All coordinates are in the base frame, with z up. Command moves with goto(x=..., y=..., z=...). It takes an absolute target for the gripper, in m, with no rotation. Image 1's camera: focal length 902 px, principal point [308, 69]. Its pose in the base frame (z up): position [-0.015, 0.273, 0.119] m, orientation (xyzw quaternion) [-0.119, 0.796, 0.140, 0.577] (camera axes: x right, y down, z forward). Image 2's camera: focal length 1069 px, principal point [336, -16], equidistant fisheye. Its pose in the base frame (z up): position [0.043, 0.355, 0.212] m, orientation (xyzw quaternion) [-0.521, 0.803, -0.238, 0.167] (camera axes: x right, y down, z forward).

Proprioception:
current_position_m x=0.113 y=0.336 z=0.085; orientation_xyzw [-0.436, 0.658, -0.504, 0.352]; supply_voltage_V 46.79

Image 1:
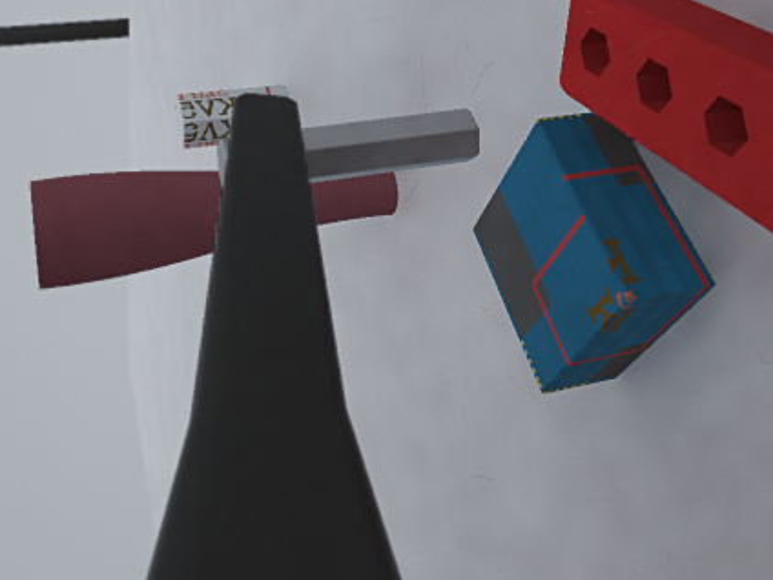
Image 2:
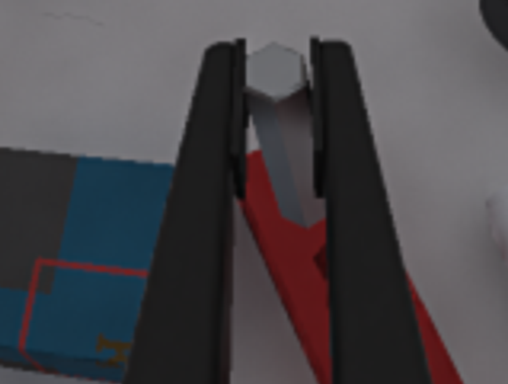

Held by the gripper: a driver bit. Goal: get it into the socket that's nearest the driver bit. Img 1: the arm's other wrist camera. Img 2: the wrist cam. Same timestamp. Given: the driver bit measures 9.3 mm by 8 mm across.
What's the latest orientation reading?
[-0.436, 0.658, -0.504, 0.352]
